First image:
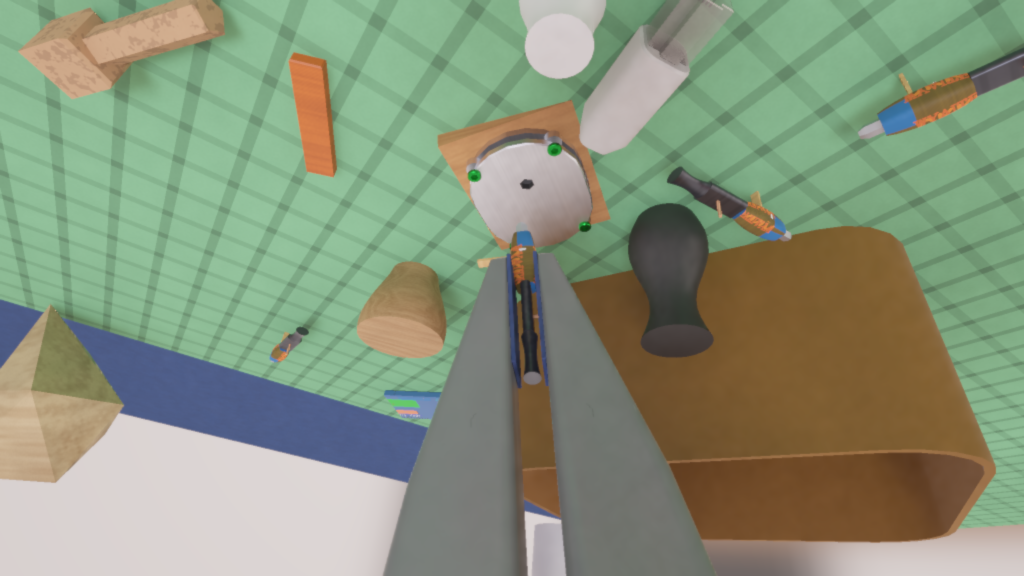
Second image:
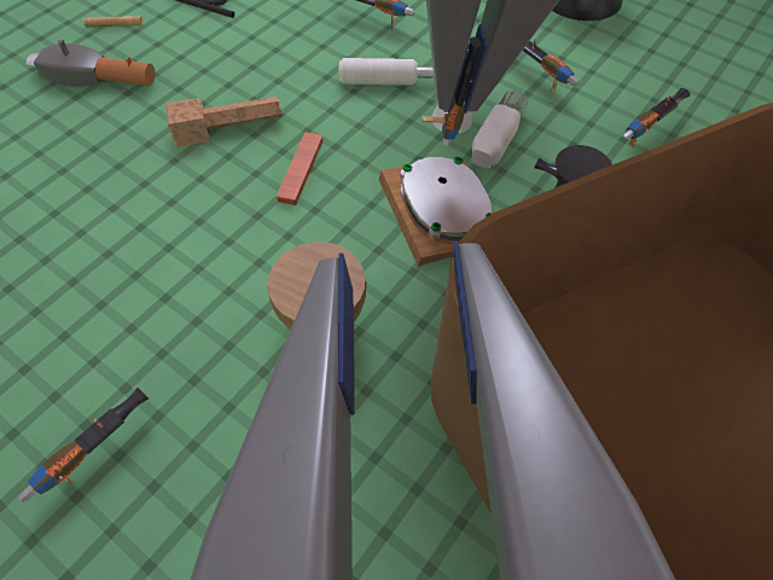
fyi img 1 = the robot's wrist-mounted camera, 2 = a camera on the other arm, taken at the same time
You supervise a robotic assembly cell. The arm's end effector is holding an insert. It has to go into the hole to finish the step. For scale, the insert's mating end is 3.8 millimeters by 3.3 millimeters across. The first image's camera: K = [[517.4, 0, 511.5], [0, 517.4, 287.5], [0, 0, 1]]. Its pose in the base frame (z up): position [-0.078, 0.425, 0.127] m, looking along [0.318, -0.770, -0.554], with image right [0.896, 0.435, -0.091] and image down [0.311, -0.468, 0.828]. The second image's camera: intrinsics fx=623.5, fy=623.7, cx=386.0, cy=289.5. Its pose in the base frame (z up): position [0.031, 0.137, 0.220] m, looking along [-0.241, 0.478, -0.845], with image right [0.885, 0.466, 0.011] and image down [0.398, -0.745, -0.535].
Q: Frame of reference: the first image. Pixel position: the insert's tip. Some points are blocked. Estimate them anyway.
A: [521, 224]
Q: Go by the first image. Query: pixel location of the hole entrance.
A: [527, 184]
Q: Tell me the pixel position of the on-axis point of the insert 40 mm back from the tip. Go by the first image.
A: [530, 346]
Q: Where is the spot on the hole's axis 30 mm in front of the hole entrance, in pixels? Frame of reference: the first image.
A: [533, 258]
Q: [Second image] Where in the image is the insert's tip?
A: [445, 144]
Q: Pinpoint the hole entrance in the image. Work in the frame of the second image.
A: [442, 180]
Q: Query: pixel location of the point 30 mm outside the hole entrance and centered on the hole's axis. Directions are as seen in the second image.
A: [458, 128]
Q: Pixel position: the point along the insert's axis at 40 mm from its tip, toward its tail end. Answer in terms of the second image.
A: [469, 62]
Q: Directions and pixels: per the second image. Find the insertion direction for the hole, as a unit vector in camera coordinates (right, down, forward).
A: [-0.14, 0.57, 0.81]
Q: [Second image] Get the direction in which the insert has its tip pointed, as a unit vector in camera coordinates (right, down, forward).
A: [-0.14, 0.57, 0.81]
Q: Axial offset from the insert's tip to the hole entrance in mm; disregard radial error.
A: 18.9 mm
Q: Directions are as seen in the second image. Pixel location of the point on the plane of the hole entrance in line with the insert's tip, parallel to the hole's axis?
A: [436, 176]
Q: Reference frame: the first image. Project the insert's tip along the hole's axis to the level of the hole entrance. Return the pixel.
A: [518, 179]
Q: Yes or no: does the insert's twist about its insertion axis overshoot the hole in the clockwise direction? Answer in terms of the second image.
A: Yes
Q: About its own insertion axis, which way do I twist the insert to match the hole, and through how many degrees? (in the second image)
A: Counterclockwise, through 13.7 degrees.
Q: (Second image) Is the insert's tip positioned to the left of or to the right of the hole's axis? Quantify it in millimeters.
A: left, 3.1 mm
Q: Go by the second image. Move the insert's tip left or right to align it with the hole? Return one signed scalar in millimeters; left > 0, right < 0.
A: -3.1
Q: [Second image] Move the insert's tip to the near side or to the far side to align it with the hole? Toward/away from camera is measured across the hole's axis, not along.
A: near side
